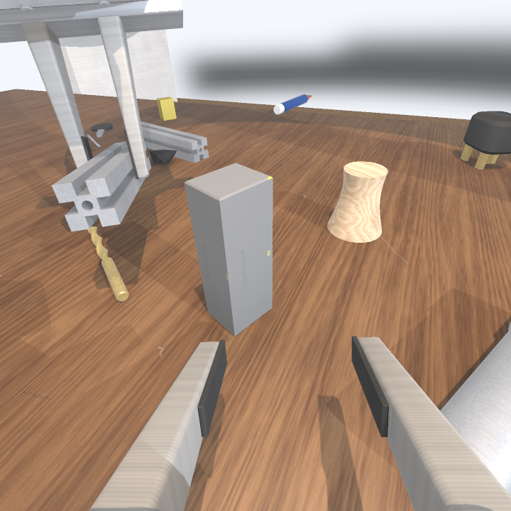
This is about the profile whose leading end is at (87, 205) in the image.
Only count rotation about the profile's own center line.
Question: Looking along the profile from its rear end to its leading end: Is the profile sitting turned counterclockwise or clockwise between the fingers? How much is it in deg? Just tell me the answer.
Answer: 0°
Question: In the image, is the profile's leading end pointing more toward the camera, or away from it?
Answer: toward
